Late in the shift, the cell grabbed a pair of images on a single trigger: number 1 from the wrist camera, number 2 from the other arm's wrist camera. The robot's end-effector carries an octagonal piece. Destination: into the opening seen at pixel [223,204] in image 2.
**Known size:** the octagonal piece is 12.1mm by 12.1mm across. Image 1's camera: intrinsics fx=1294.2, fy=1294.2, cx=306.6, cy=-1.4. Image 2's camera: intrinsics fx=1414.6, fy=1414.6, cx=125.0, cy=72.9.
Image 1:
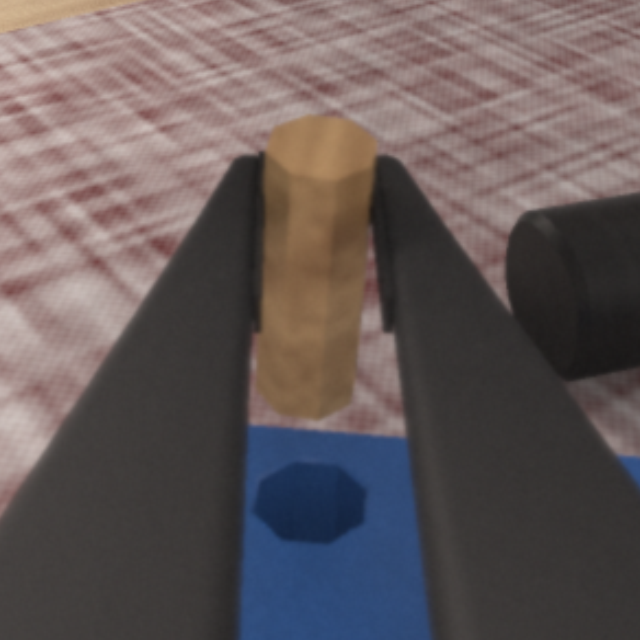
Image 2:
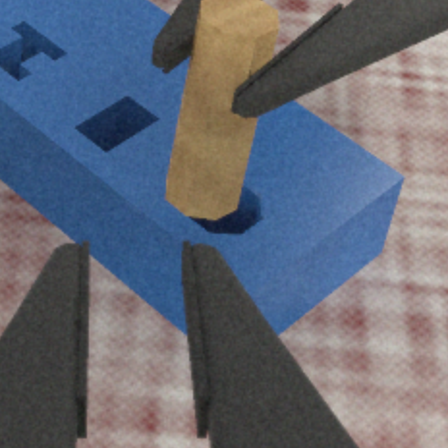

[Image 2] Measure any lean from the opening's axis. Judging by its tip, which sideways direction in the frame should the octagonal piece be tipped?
Right

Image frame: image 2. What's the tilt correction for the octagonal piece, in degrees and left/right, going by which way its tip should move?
2° right

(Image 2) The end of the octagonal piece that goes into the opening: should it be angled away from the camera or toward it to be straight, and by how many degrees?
Away from the camera, 7°

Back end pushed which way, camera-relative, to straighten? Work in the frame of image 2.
Toward the camera.

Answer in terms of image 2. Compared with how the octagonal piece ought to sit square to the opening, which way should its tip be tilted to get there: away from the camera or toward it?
Away from the camera

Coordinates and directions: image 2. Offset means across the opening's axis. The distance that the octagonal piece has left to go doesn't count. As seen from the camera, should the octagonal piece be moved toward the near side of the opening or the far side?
far

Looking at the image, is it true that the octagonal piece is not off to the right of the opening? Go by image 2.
Yes

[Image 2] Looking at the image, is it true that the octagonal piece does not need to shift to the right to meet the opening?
No

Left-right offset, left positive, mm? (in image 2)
4.1 mm
